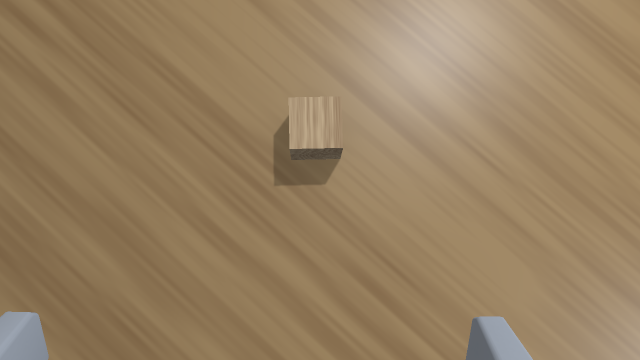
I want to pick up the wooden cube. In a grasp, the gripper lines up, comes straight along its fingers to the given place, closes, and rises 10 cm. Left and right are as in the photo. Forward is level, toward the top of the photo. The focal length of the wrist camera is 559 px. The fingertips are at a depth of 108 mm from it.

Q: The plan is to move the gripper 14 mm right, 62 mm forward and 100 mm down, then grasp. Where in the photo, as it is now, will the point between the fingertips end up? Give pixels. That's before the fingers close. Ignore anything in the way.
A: [320, 145]

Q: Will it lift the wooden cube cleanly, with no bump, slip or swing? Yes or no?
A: Yes

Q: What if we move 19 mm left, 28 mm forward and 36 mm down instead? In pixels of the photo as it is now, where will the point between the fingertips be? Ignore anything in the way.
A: [198, 215]

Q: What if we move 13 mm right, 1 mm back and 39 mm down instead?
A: [322, 324]

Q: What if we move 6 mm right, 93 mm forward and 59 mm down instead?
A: [299, 24]

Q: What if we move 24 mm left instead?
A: [130, 338]

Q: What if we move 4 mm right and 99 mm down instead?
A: [292, 308]

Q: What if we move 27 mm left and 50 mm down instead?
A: [176, 317]
